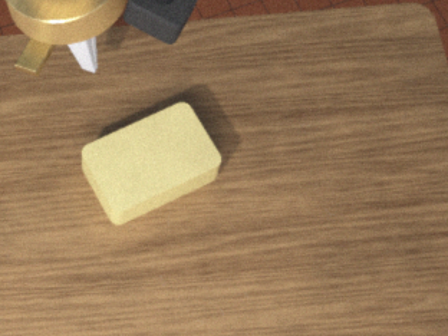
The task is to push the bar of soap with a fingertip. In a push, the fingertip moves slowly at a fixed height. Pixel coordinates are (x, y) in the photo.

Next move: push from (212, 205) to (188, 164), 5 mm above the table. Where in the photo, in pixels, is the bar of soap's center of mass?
(150, 163)

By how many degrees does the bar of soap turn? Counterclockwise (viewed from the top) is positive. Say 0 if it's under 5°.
24
